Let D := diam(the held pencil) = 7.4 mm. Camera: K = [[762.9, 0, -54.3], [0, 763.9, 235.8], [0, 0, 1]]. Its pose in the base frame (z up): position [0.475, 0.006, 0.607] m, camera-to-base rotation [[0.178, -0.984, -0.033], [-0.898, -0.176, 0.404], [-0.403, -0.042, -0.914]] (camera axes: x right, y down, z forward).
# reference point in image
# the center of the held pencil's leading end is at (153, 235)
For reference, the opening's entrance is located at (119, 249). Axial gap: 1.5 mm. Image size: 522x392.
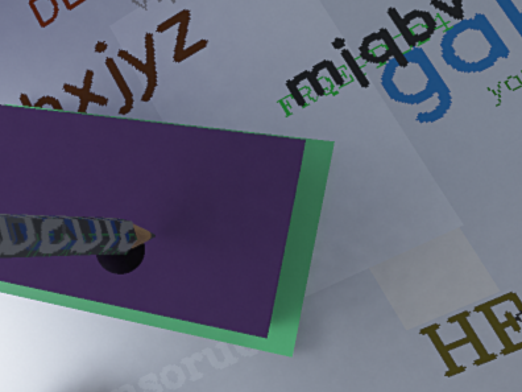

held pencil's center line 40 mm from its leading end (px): (41, 235)
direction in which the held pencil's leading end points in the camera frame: [0.68, 0.00, 0.74]
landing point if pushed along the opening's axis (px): (154, 236)
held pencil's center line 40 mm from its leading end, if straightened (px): (115, 225)

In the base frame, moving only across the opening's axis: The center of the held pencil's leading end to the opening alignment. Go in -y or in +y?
+y

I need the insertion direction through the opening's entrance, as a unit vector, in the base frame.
[0.00, 0.00, -1.00]

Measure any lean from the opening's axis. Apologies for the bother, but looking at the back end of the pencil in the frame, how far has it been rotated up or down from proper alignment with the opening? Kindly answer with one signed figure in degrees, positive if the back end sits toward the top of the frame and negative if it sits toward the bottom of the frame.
-2°

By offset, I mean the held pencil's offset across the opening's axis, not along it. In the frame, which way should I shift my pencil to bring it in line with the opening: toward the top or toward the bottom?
bottom

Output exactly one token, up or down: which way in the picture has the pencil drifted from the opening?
up

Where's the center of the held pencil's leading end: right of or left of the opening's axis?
right
